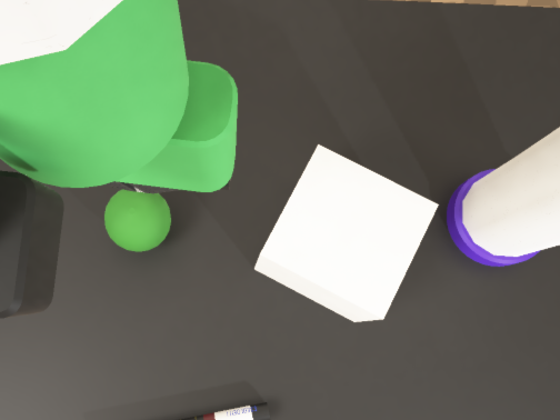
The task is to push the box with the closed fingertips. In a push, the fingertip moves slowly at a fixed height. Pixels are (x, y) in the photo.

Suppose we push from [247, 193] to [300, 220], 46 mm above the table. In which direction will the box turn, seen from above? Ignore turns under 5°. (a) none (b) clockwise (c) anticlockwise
a
